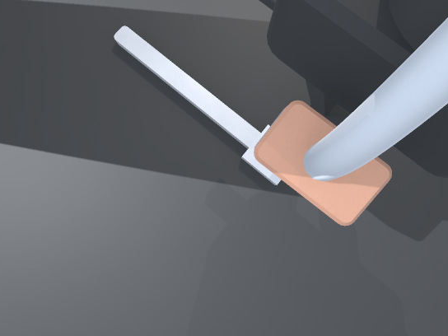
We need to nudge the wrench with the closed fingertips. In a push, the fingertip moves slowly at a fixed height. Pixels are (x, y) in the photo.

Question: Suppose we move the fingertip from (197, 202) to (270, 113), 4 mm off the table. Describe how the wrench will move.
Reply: It slides, and turns counterclockwise by about 25° (seen from above).
